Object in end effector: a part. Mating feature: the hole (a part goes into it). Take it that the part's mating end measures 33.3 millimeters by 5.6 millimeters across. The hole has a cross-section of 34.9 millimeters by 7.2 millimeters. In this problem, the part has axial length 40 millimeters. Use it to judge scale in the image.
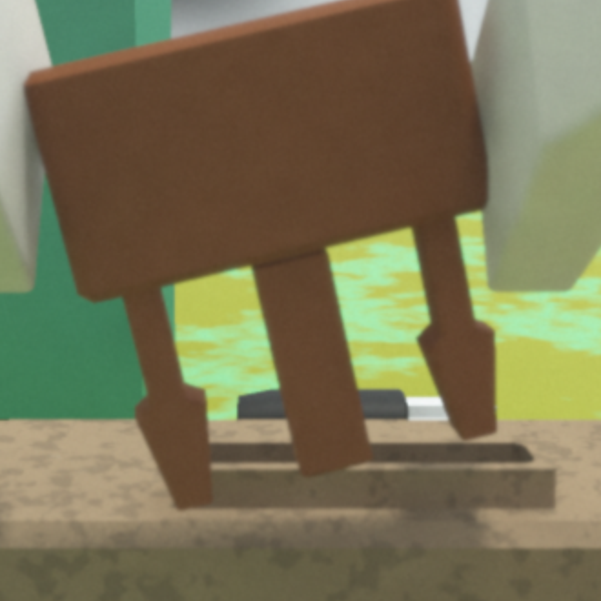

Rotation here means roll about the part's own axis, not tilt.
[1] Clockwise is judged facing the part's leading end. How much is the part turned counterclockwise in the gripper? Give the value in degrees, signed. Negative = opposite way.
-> -5
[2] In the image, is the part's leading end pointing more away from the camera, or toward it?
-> Away
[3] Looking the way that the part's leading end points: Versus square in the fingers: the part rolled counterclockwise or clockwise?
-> Counterclockwise
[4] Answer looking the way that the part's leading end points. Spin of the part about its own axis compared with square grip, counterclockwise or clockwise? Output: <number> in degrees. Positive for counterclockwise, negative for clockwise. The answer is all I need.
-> 5
